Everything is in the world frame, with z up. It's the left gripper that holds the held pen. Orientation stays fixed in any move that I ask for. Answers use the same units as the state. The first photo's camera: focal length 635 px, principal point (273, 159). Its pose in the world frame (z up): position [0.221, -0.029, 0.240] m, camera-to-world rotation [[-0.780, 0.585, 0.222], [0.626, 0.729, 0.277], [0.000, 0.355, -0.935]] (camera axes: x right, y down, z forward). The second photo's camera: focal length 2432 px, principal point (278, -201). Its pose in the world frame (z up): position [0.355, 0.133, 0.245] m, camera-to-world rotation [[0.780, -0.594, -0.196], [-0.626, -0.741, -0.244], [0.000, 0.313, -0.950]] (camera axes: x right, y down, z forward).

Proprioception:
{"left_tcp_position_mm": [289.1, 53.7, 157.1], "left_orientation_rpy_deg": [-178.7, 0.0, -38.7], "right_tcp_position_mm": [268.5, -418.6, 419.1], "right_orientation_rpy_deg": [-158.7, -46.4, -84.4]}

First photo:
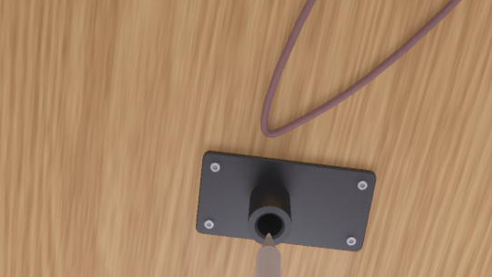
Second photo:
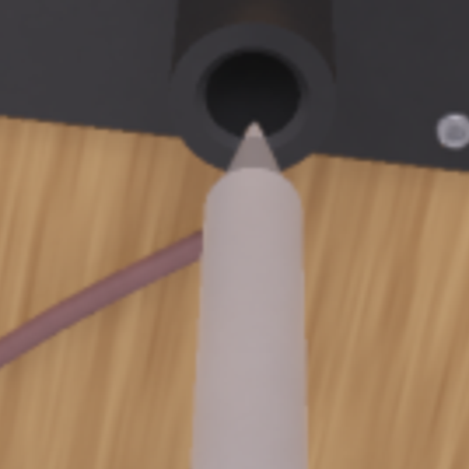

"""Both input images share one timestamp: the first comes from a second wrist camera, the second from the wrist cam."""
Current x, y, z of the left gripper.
[289.1, 53.7, 157.1]
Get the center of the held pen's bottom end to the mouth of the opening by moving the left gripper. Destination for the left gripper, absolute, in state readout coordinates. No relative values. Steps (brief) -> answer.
Now at [289.1, 53.7, 157.1]
Move by [-0.2, 0.2, -6.3]
x: 289.1 - 0.2 = 288.9
y: 53.7 + 0.2 = 53.9
z: 157.1 - 6.3 = 150.8
So: [288.9, 53.9, 150.8]
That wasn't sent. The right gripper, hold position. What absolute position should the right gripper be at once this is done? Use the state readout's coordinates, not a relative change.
[268.5, -418.6, 419.1]
